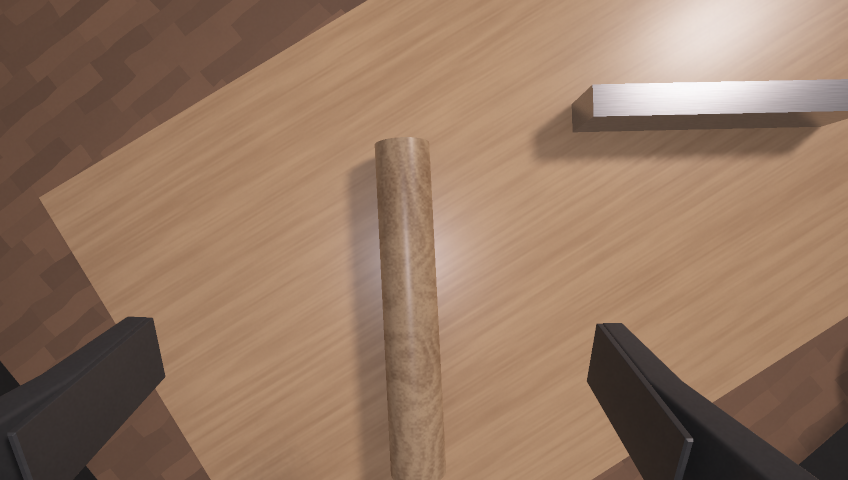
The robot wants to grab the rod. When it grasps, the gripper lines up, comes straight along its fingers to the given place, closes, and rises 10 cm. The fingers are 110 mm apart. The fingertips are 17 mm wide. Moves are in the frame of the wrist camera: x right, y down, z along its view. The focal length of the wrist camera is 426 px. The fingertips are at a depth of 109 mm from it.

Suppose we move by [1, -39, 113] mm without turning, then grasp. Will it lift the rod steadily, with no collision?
No

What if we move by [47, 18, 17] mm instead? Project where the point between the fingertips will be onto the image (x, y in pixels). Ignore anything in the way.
[542, 397]

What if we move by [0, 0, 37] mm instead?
[388, 322]

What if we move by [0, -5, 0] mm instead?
[377, 328]

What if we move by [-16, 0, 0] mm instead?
[314, 350]
